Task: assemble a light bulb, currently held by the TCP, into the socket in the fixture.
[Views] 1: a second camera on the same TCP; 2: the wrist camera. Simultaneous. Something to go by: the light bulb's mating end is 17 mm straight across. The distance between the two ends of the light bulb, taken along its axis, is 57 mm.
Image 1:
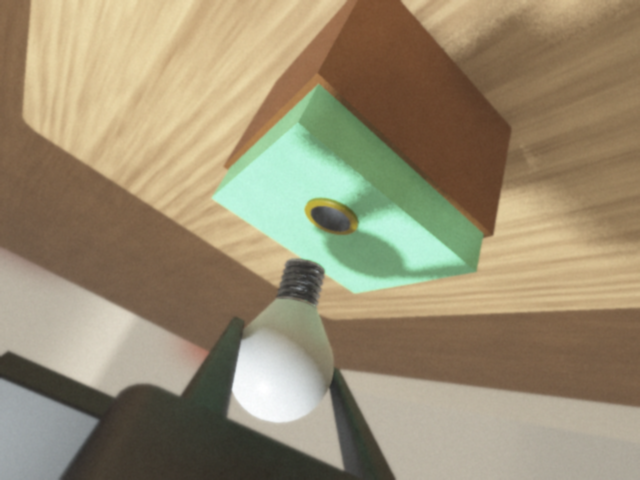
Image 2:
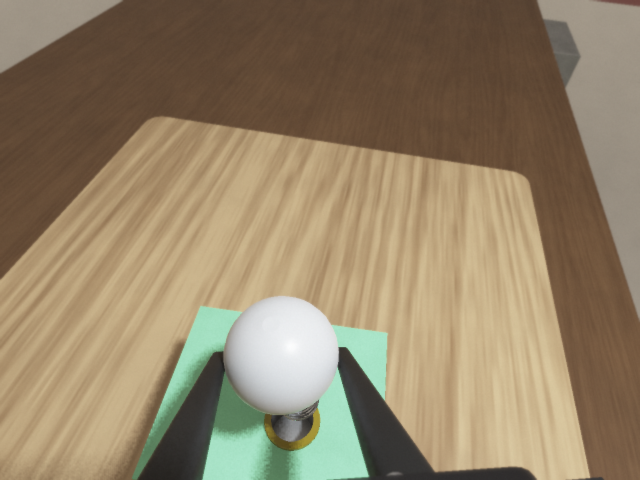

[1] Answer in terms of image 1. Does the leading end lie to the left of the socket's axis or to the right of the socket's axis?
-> Left
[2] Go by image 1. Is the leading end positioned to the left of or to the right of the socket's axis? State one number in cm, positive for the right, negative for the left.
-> -0.19
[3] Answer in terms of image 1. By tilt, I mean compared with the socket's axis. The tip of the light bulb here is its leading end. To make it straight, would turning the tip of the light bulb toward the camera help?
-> No
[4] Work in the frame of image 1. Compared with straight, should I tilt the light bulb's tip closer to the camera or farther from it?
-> Farther from the camera.
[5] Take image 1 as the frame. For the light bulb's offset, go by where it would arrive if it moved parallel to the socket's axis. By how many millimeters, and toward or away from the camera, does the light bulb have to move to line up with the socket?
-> 2.9 mm away from the camera.
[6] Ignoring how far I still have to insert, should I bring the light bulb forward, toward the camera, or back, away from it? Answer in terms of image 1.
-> I should bring it back.
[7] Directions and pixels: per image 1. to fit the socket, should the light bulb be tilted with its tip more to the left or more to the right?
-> right
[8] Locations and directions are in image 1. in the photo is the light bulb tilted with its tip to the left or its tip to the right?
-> left
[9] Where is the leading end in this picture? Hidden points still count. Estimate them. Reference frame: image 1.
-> [305, 266]
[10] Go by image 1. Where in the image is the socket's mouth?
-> [330, 219]
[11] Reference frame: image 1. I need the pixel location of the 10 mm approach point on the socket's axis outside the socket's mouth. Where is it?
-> [322, 238]
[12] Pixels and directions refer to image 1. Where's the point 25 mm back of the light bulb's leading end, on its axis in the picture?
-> [290, 327]
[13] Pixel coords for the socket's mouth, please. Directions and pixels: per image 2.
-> [292, 419]
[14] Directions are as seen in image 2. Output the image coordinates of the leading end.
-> [298, 399]
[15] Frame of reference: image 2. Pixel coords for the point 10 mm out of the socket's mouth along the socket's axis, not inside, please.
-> [292, 410]
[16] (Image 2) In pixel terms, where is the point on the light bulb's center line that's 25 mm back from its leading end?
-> [288, 371]
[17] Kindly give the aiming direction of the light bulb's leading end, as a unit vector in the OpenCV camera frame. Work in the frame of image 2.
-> [0.10, 0.67, 0.74]
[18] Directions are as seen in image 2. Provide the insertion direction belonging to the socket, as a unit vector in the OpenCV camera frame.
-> [-0.05, 0.68, 0.73]
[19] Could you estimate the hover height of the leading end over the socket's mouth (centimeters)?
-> 2.62
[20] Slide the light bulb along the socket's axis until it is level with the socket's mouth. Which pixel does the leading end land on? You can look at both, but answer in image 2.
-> [298, 424]
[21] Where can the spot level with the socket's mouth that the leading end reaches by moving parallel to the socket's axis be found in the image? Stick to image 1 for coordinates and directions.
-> [327, 214]
